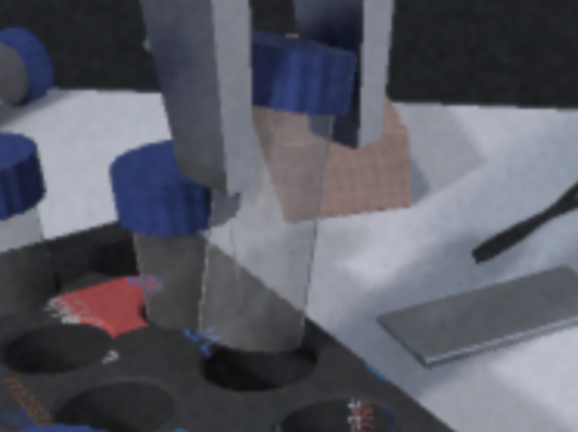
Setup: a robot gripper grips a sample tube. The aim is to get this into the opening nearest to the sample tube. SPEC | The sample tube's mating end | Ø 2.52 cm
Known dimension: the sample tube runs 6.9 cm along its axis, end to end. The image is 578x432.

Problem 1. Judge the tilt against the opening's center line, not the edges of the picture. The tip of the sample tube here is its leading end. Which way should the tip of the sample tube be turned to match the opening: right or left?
Right
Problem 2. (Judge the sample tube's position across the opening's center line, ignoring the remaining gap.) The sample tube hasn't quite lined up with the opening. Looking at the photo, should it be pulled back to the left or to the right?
It should be pulled back to the right.
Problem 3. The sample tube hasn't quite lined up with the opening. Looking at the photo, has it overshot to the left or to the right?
It has overshot to the left.
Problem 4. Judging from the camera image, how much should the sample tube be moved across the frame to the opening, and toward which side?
1.8 mm toward the right
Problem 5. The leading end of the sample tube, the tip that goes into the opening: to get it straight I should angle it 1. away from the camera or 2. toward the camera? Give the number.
1
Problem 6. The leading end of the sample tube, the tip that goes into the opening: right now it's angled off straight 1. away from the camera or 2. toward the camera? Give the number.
2
